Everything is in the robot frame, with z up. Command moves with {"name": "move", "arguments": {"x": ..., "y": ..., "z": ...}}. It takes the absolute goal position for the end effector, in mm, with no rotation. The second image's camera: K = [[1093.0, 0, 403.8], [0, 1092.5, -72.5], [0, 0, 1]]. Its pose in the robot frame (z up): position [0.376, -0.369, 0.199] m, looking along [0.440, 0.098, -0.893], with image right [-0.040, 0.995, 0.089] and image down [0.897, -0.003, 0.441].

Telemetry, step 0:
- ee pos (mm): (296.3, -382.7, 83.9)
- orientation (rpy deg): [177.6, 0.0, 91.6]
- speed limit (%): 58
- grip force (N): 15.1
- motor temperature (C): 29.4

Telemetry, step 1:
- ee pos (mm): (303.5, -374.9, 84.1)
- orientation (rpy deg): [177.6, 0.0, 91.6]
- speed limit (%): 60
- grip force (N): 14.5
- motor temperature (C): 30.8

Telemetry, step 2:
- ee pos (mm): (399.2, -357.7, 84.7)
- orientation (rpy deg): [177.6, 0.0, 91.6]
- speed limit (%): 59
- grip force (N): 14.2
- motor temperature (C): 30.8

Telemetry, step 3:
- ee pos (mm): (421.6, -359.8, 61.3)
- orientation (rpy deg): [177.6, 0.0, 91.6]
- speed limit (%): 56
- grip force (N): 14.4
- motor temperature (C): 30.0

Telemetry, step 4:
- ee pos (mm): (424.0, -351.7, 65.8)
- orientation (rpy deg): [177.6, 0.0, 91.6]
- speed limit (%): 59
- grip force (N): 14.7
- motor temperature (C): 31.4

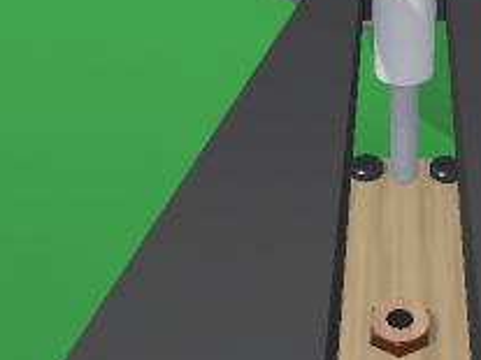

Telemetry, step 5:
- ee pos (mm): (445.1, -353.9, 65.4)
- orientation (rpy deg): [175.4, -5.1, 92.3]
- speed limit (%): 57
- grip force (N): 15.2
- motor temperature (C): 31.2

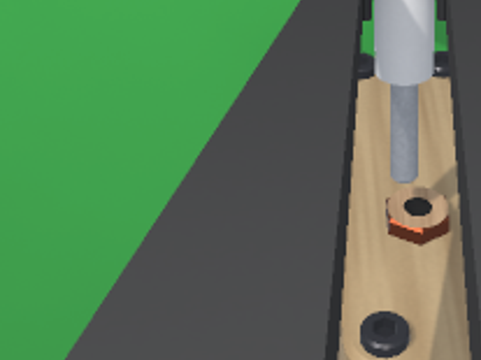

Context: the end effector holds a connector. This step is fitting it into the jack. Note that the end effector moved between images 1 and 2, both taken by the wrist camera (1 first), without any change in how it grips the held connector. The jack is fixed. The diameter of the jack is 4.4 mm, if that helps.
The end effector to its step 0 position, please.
{"name": "move", "arguments": {"x": 296.3, "y": -382.7, "z": 83.9}}
